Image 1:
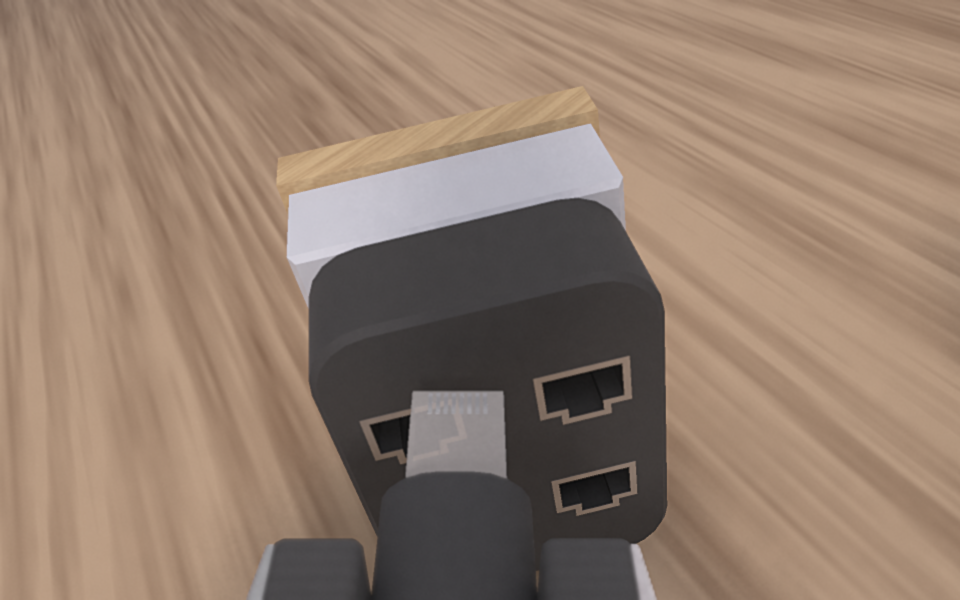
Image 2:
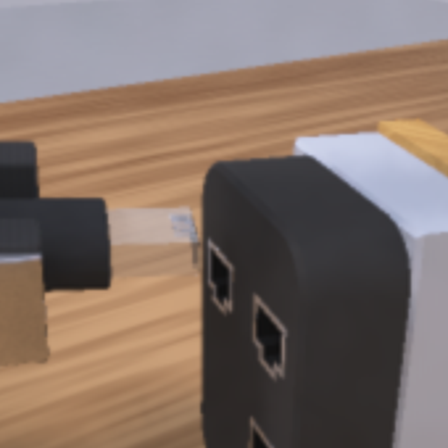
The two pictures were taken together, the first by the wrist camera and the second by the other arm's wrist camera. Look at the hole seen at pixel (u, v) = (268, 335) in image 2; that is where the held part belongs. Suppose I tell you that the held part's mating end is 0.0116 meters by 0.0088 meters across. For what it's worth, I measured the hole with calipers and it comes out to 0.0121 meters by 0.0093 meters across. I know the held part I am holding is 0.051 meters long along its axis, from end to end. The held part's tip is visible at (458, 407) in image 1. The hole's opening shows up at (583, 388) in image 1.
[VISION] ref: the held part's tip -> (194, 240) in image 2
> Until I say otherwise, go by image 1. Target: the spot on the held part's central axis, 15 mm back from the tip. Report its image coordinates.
(456, 504)
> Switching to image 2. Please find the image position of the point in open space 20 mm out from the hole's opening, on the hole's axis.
(153, 351)
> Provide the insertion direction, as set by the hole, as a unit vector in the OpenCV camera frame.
[0.92, -0.15, 0.38]
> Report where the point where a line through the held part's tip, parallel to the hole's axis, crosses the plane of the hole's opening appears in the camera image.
(234, 236)
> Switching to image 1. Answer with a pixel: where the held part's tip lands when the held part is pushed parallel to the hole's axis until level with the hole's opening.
(450, 368)
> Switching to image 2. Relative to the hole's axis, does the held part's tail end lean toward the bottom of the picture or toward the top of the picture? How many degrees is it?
5° up
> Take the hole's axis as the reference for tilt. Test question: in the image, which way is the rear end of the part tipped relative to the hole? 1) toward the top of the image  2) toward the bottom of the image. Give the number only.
1
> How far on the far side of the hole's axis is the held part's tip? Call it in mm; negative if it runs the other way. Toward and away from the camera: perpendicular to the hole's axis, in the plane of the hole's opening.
11.5
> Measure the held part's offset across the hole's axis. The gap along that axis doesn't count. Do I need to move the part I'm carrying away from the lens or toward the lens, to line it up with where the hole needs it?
I need to move it toward the lens.
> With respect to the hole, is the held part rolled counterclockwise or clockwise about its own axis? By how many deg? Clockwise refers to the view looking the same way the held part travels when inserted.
10° clockwise
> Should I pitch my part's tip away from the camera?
Yes.
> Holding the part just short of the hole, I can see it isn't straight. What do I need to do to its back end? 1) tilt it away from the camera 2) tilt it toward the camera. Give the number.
2
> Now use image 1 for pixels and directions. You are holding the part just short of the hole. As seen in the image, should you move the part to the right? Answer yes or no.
Yes
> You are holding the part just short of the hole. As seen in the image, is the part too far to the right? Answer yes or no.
No
